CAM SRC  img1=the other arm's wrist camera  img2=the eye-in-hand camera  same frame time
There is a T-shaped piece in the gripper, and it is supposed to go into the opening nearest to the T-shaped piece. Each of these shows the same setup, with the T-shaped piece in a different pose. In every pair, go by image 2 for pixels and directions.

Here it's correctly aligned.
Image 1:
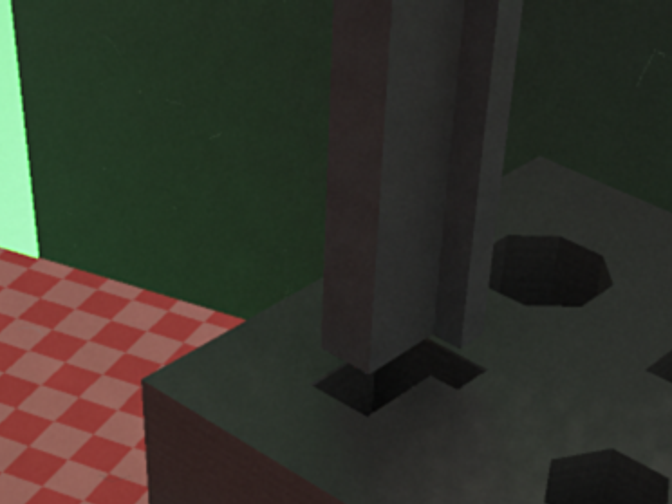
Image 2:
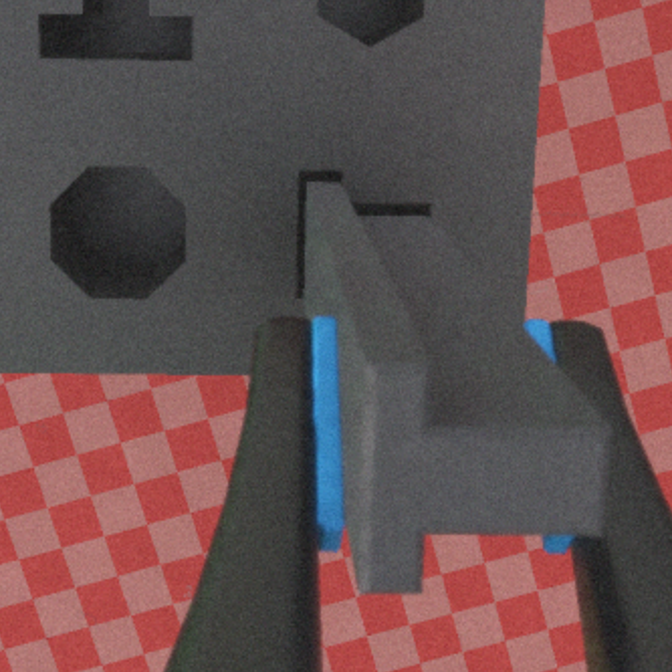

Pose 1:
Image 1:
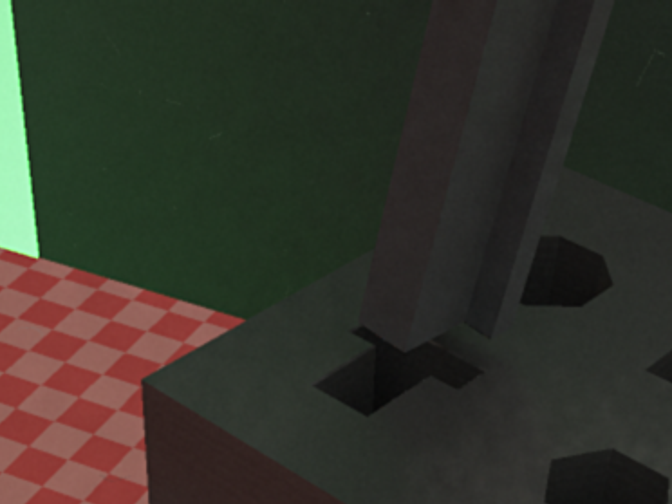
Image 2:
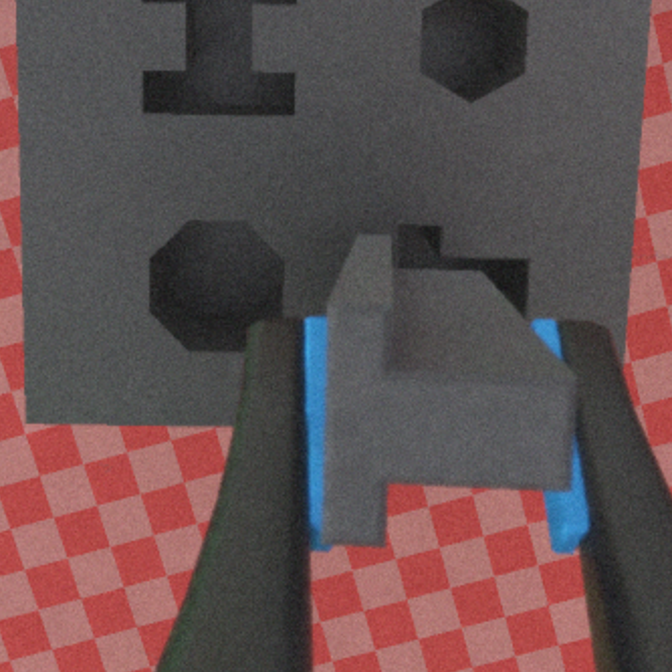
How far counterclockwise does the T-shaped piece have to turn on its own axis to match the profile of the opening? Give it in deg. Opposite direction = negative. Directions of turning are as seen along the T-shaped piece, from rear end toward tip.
0

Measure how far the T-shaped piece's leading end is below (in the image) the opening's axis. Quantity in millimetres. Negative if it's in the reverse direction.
0.0

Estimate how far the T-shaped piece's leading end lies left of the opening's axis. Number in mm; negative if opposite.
6.3

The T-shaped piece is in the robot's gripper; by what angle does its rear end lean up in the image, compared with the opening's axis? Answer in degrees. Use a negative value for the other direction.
6

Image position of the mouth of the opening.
(461, 291)

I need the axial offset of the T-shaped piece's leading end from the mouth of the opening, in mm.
4.1
